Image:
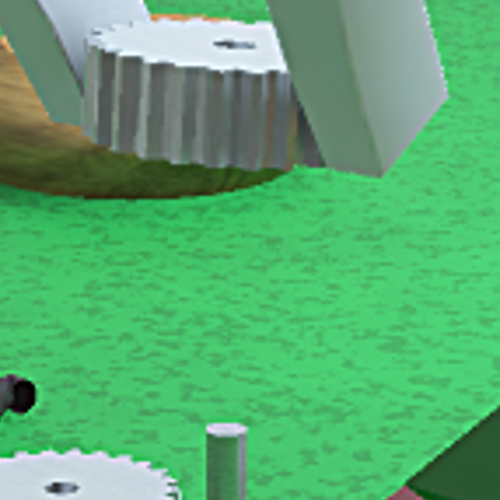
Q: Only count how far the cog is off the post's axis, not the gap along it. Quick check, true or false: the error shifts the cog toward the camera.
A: True
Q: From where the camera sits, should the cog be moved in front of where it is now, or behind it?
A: behind
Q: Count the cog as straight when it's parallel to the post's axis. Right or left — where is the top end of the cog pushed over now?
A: It is pushed over to the right.
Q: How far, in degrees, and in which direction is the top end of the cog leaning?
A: 4° to the right
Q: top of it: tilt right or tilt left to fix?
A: left
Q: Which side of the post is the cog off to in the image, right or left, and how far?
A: Right, 0.8 mm
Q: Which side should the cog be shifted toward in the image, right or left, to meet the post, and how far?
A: Left, 0.8 mm
